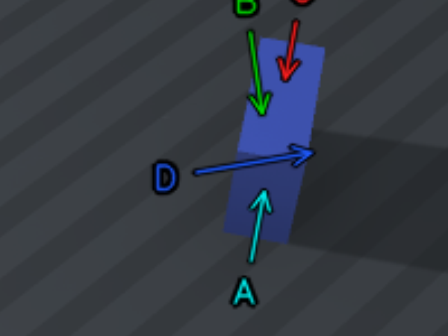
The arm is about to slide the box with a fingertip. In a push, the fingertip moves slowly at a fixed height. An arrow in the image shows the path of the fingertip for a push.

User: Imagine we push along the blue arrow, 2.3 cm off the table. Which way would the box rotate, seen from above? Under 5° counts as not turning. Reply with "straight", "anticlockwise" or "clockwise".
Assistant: anticlockwise
